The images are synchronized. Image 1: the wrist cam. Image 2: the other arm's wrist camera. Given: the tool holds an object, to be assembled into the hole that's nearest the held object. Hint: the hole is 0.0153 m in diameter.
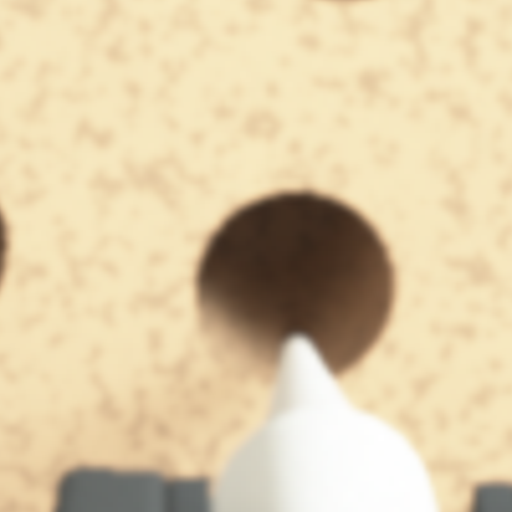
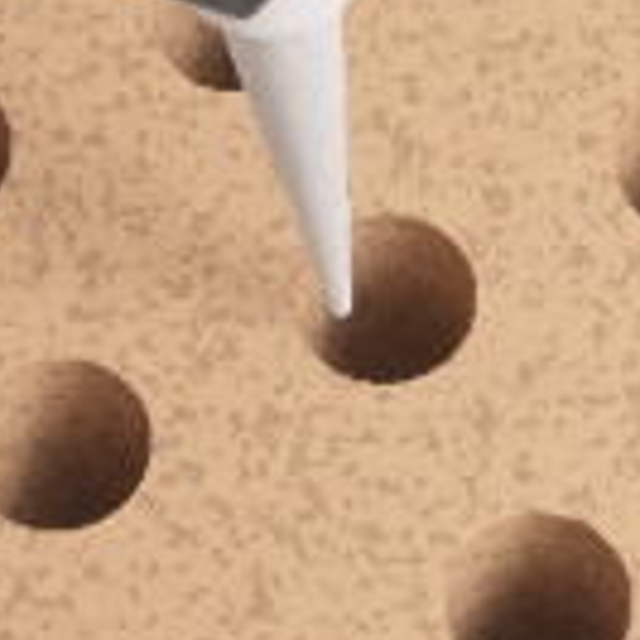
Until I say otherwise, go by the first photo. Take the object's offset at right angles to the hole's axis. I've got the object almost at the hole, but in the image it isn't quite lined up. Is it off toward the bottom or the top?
bottom
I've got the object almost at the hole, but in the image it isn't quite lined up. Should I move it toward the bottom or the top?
top
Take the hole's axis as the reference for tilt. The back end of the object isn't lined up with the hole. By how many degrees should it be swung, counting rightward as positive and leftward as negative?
+2°
